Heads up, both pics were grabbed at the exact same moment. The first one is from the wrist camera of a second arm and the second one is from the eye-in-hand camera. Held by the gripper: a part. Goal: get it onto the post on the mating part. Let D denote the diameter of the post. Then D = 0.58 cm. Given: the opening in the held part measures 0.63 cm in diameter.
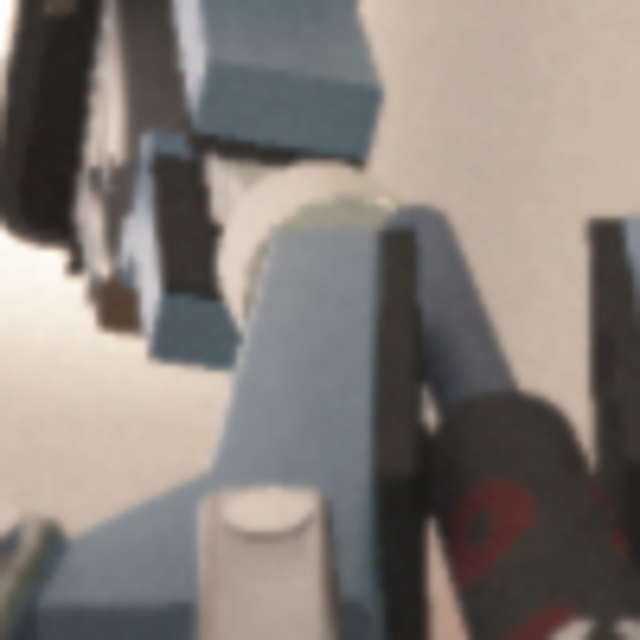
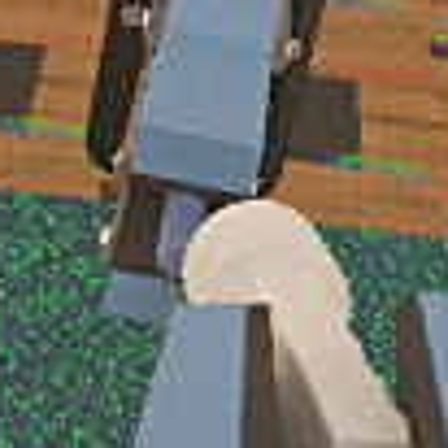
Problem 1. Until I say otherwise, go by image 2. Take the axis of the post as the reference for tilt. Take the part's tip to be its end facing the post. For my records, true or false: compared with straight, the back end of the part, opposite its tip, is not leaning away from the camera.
True
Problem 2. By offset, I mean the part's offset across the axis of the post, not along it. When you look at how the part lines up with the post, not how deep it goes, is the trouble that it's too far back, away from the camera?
No
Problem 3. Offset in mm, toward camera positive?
3.7 mm
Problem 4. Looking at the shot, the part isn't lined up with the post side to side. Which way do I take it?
Left
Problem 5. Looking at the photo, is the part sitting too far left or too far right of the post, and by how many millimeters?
Too far right, 9.7 mm
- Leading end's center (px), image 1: (346,300)
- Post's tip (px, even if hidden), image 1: (415,233)
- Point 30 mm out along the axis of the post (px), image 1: (367,104)
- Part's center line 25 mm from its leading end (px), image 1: (301,237)
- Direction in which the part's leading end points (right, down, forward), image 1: [0.17, 0.19, -0.97]
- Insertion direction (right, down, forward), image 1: [0.12, 0.37, -0.92]
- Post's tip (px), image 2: (177,262)
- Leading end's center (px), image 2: (253,267)
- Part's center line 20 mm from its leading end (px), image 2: (284,328)
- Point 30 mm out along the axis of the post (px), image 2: (162,360)
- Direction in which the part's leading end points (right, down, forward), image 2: [-0.18, -0.37, 0.91]
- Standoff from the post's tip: 0.87 cm
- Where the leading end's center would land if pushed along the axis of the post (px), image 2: (254,242)
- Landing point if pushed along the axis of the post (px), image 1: (359,346)
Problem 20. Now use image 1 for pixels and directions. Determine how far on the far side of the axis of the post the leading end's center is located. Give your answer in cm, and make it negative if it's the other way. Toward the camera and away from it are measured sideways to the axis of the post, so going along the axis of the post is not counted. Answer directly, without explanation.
0.78
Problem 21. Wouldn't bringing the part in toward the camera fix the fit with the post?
Yes
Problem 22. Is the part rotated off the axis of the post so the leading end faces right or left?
Right
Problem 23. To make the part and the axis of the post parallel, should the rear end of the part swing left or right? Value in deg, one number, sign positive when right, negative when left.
6.0
